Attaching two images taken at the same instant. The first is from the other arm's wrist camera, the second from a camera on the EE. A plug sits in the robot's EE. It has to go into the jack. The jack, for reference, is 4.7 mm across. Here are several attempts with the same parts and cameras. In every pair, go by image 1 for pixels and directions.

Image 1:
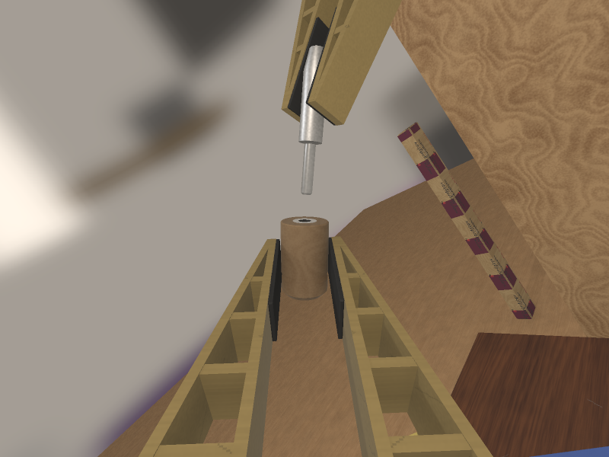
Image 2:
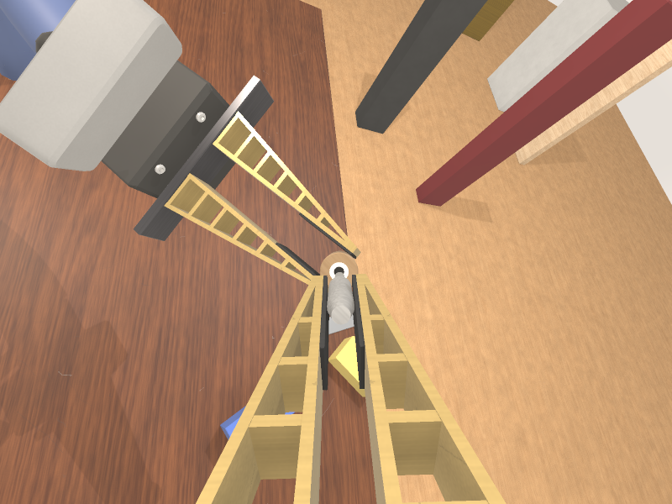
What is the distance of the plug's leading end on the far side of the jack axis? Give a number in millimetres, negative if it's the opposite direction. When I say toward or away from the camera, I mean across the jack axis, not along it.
1.0
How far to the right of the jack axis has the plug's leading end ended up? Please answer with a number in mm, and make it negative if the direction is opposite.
0.5
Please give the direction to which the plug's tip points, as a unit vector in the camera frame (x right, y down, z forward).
[-0.08, 0.99, 0.14]
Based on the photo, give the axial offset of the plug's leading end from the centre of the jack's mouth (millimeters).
9.3

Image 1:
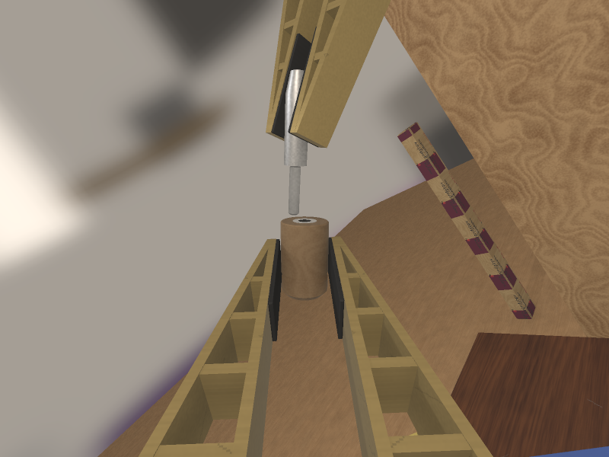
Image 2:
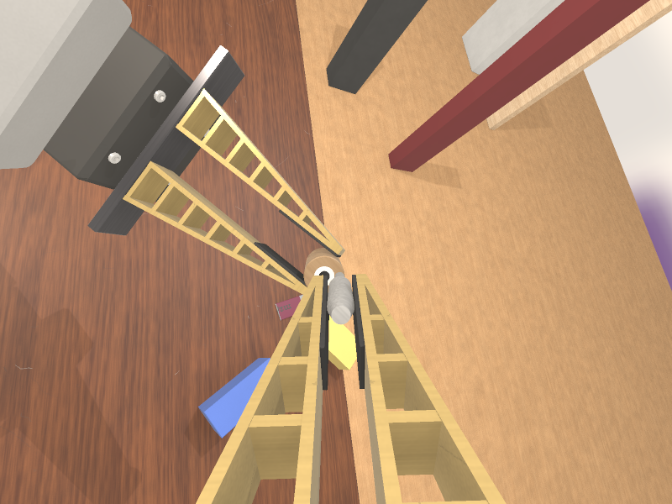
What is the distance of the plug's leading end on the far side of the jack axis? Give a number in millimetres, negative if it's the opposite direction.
5.0
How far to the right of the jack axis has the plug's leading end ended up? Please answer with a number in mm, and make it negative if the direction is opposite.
-4.1
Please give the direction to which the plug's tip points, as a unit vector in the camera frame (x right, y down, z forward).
[-0.04, 0.96, 0.27]
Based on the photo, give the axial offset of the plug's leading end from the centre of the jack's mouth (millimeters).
1.4

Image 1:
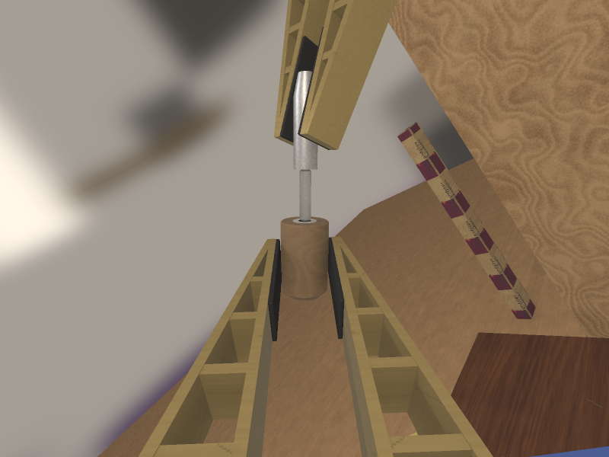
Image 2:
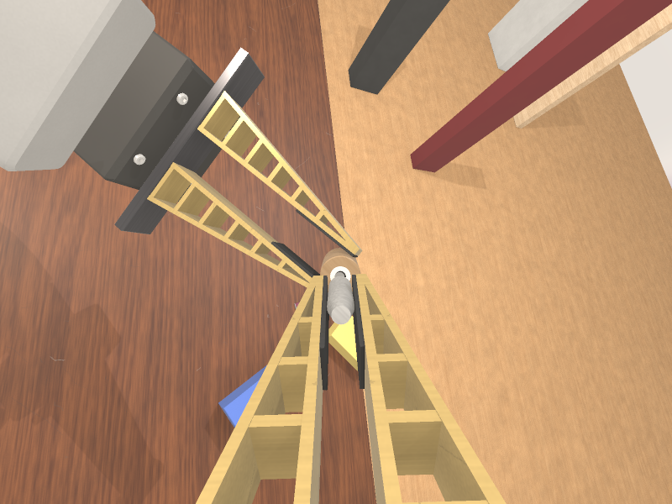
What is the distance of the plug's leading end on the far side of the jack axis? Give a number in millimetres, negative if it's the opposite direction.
-0.3
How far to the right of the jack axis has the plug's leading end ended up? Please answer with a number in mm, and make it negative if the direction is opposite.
0.2
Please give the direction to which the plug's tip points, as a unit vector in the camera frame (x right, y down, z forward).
[-0.01, 0.97, 0.22]
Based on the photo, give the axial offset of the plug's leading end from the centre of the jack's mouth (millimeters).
0.2

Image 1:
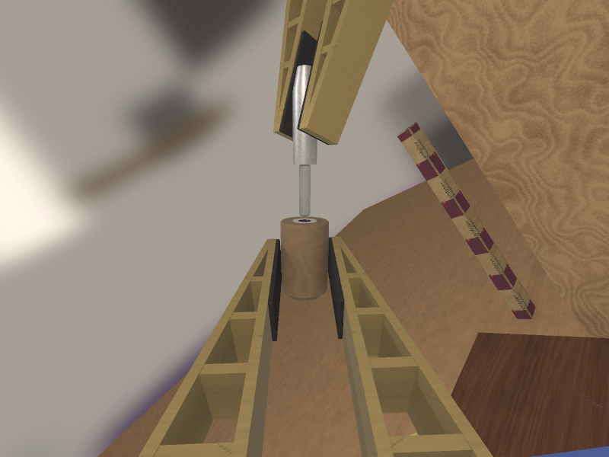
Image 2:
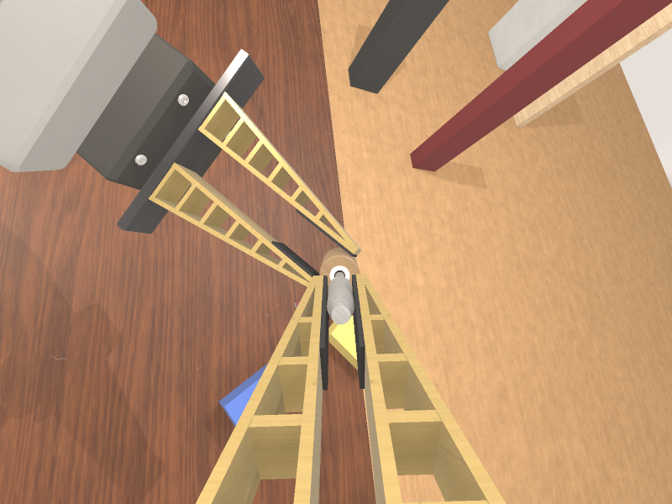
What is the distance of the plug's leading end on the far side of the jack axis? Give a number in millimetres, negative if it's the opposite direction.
0.0
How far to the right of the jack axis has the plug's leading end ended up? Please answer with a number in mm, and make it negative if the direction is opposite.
0.0
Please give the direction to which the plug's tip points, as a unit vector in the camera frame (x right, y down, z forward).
[0.00, 0.97, 0.23]
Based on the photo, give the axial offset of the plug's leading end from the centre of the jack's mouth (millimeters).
1.8

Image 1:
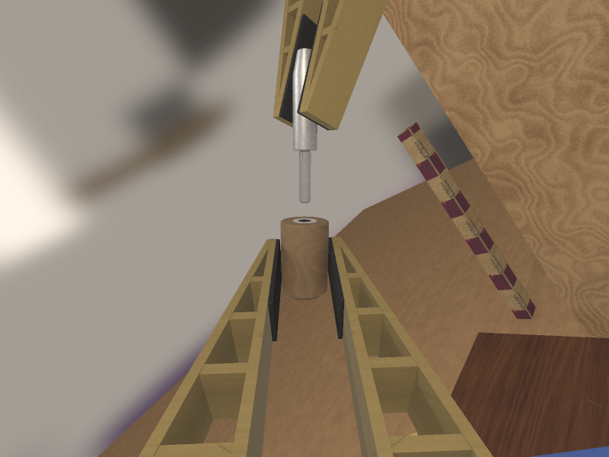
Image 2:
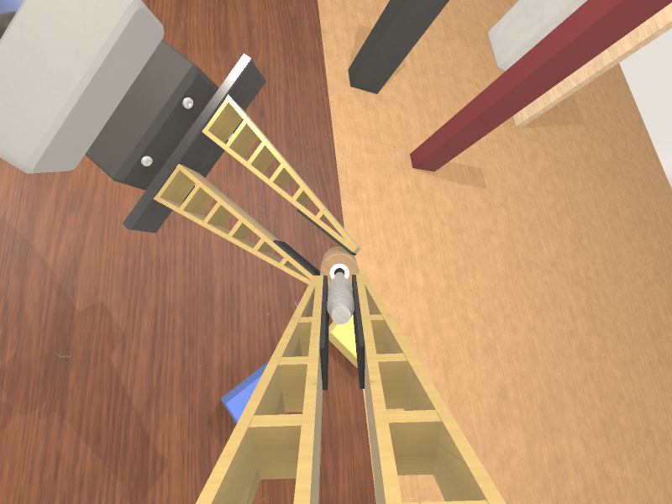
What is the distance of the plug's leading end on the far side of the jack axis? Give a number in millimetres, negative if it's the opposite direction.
0.0
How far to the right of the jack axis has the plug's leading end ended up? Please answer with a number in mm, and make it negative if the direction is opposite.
0.0
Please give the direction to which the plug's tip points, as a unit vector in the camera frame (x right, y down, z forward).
[0.00, 0.97, 0.23]
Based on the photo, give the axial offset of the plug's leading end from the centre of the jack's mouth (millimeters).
6.5

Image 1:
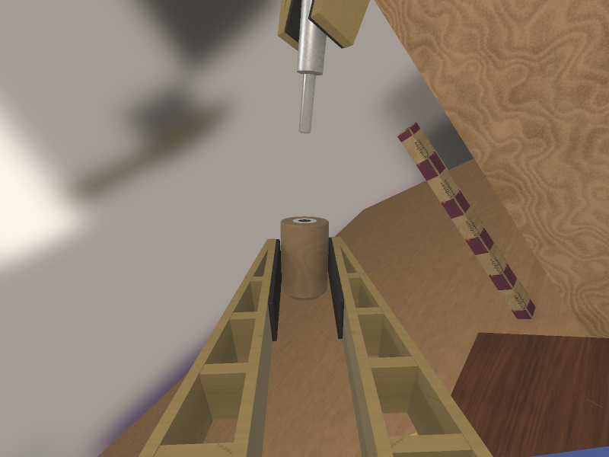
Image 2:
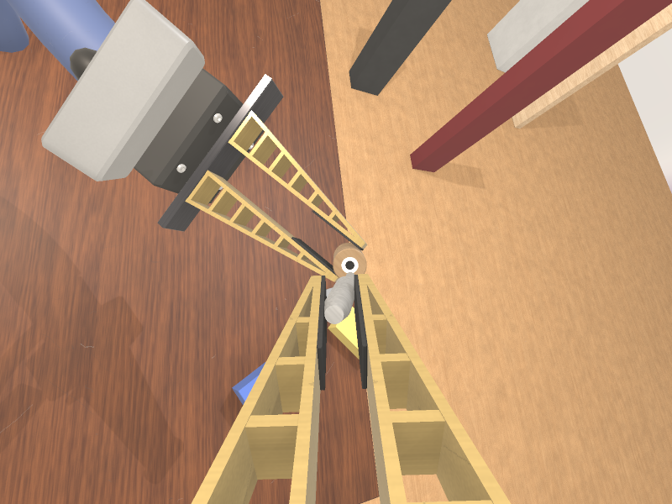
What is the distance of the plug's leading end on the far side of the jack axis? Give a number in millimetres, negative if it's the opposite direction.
-1.2
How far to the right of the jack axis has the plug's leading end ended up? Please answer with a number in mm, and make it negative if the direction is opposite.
-0.1
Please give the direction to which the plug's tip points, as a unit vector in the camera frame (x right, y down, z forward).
[-0.09, 0.94, 0.33]
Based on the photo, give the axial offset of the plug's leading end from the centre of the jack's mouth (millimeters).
29.8
